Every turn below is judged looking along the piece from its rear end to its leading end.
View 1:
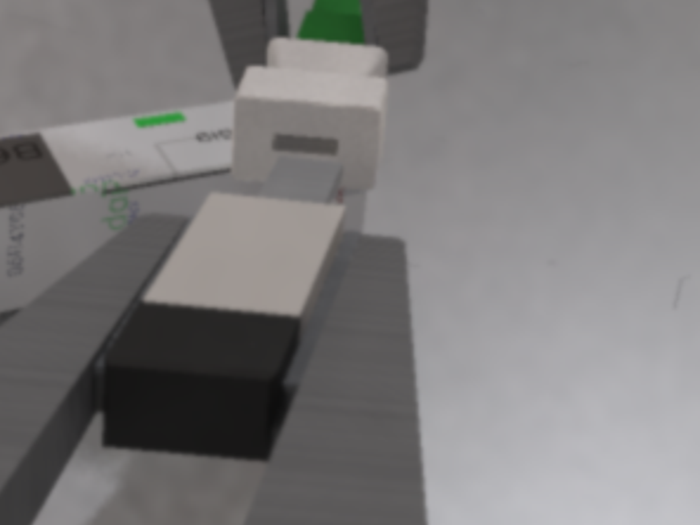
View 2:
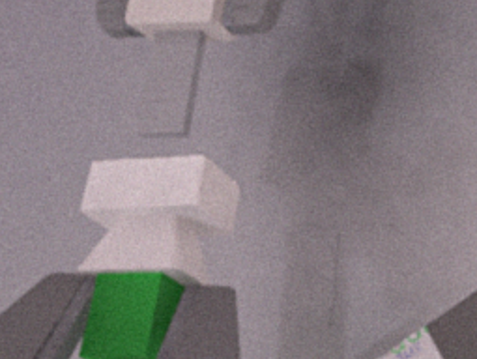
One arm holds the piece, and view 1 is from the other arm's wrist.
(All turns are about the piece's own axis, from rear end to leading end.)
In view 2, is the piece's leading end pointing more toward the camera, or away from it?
away

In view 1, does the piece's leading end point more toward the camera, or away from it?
toward

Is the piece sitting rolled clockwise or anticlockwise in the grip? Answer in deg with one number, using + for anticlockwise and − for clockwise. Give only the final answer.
21
